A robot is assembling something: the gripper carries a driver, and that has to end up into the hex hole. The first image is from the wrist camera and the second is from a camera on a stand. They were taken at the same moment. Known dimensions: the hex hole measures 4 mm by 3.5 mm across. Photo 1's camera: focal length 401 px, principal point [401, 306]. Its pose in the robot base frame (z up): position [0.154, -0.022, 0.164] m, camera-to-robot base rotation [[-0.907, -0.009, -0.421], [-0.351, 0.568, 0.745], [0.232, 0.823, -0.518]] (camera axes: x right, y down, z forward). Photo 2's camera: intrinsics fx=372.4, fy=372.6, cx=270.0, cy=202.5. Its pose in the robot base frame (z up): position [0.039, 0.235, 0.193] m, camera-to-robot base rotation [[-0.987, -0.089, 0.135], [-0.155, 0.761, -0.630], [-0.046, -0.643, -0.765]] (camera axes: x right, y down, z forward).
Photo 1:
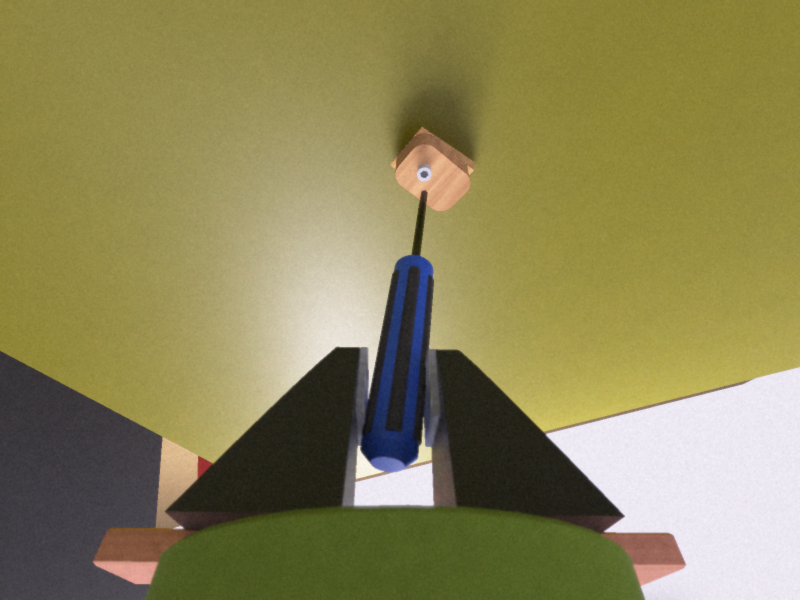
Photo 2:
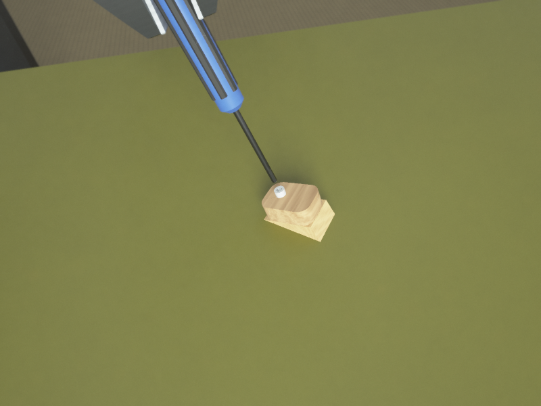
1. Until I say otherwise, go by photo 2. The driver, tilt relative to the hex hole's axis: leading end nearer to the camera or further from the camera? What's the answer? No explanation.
nearer
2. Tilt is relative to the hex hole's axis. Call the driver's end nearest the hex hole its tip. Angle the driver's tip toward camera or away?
away
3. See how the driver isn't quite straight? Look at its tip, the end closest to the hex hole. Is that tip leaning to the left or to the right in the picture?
Right
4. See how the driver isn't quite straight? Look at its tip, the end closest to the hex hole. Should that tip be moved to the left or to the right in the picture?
Left
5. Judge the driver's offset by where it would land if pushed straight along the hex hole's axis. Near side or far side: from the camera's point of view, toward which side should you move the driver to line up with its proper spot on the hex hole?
Far side
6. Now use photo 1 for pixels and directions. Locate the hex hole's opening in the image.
[424, 174]
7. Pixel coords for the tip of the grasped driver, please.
[424, 193]
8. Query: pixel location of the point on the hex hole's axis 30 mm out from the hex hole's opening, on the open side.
[426, 210]
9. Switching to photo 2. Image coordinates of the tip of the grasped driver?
[274, 181]
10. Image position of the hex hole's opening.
[279, 189]
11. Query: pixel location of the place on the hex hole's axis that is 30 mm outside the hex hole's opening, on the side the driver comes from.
[263, 151]
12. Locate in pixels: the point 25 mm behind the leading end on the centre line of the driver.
[257, 149]
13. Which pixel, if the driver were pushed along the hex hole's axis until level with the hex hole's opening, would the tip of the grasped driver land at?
[279, 193]
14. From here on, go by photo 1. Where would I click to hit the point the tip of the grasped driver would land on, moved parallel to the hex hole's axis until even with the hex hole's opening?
[423, 182]
